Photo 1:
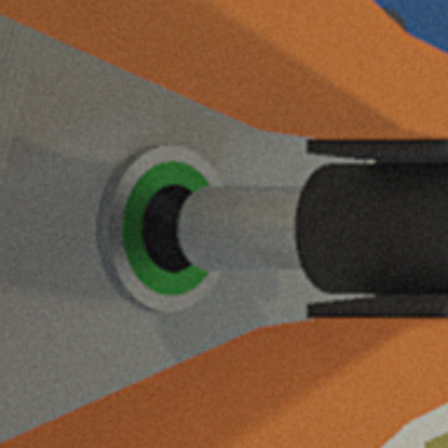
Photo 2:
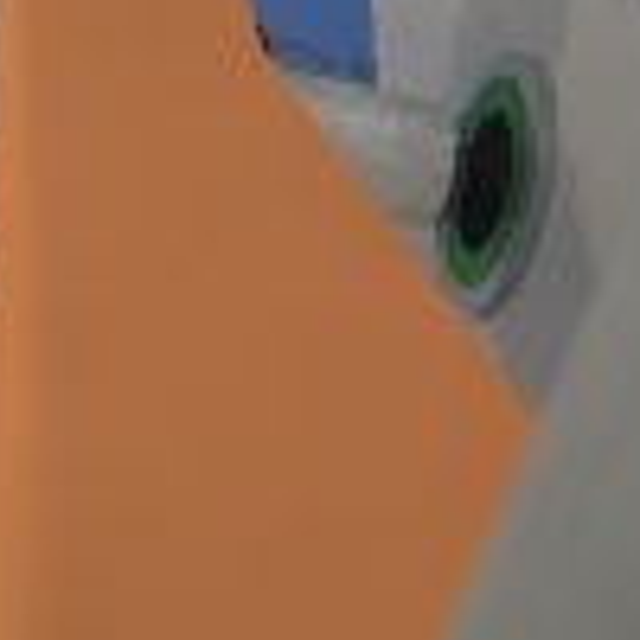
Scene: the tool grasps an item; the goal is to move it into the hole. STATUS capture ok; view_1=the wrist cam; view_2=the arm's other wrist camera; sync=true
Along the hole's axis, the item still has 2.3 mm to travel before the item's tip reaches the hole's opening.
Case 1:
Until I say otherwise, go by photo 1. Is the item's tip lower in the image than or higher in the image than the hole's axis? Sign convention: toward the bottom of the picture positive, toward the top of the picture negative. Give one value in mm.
0
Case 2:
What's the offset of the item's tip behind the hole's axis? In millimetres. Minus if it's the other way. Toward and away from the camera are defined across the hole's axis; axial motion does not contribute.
0
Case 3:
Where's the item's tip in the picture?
[197, 228]
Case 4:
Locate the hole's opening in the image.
[174, 228]
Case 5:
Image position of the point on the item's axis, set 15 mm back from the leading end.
[344, 228]
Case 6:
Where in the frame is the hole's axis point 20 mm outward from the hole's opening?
[371, 230]
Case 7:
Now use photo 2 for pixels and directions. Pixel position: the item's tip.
[450, 173]
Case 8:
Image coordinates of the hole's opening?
[484, 181]
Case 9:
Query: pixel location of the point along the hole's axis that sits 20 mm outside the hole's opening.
[180, 112]
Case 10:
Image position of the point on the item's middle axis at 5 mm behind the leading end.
[375, 157]
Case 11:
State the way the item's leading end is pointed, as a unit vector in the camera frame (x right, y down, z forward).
[0.97, 0.22, 0.10]
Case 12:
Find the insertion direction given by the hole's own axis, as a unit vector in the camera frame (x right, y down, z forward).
[0.97, 0.23, 0.10]
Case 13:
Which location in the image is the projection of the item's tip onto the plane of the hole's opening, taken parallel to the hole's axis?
[485, 181]
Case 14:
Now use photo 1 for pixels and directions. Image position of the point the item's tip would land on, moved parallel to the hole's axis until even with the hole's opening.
[174, 228]
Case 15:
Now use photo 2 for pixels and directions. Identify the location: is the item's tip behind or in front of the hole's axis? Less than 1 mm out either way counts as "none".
none
